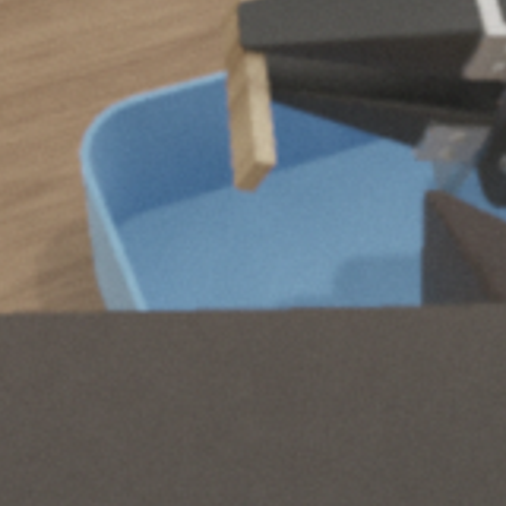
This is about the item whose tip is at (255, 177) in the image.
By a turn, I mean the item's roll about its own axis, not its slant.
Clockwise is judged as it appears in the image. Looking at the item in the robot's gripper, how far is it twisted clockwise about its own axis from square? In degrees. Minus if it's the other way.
12
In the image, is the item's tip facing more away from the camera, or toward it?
toward
